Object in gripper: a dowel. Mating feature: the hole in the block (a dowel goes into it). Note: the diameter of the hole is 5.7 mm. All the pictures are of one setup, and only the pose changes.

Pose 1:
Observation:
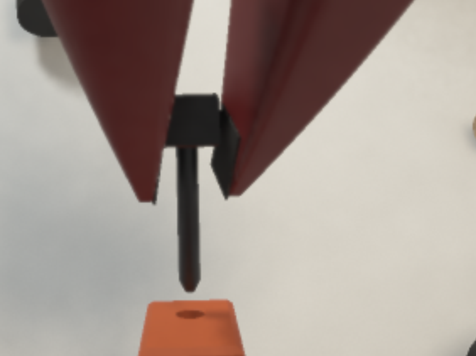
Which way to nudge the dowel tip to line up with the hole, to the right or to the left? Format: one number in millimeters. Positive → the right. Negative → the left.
0.0

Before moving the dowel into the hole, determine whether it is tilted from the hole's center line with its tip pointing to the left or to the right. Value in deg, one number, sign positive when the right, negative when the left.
0

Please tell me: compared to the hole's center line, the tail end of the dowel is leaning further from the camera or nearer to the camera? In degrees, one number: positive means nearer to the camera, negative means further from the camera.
0

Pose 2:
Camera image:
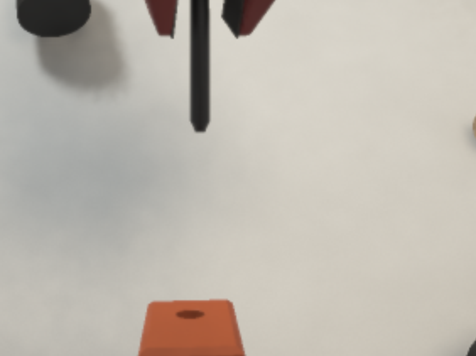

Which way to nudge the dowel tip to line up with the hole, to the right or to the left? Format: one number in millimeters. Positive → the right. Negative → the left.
-2.8

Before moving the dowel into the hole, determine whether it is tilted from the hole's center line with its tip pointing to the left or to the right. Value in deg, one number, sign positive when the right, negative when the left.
-1

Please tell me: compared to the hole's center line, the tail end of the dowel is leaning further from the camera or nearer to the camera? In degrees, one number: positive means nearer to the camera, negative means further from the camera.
-1

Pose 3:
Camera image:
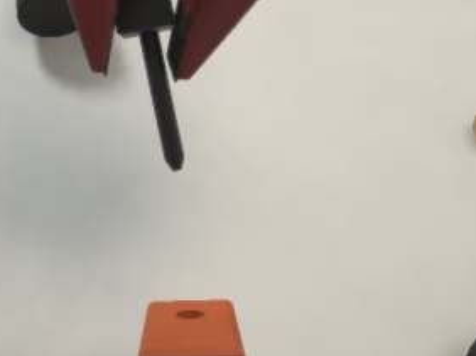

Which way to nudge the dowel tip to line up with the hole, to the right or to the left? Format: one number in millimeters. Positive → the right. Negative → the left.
+2.1

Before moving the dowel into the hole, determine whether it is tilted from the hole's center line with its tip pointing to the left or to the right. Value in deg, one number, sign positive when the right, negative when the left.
+10

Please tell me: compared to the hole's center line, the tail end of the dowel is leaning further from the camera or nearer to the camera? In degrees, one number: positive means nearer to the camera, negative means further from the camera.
+2

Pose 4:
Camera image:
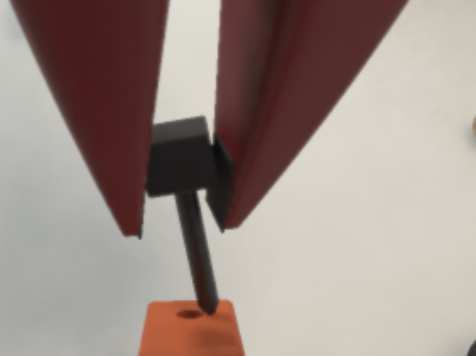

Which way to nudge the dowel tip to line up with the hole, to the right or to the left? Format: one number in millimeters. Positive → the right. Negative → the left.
-4.0

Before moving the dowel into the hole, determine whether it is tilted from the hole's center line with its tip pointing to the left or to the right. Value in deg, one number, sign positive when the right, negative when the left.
+9

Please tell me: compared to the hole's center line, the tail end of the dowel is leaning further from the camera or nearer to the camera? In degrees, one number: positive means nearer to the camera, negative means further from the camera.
+15

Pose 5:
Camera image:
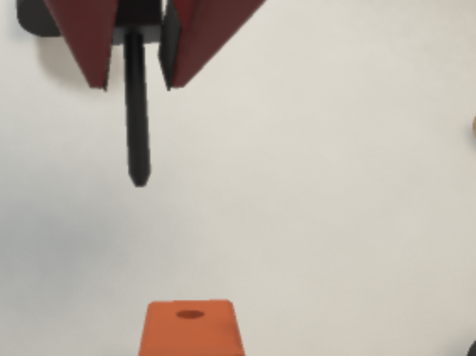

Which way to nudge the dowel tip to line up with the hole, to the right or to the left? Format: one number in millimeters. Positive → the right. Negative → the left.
+9.2

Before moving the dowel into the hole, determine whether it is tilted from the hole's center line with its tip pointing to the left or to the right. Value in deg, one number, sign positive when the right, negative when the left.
+2

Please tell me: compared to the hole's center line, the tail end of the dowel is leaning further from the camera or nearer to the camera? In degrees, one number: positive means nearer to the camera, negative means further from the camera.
-12

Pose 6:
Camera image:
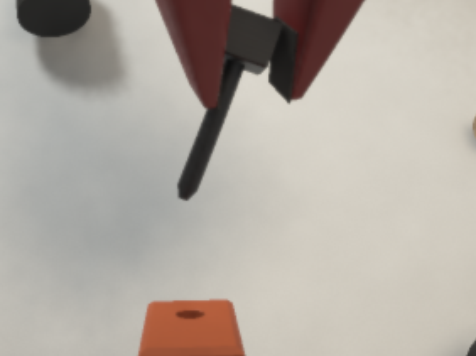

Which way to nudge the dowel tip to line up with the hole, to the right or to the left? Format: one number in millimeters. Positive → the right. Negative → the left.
+1.1

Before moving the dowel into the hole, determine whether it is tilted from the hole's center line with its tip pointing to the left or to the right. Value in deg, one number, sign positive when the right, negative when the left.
-22

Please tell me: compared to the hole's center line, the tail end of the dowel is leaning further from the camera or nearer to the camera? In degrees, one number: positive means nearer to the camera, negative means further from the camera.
-5
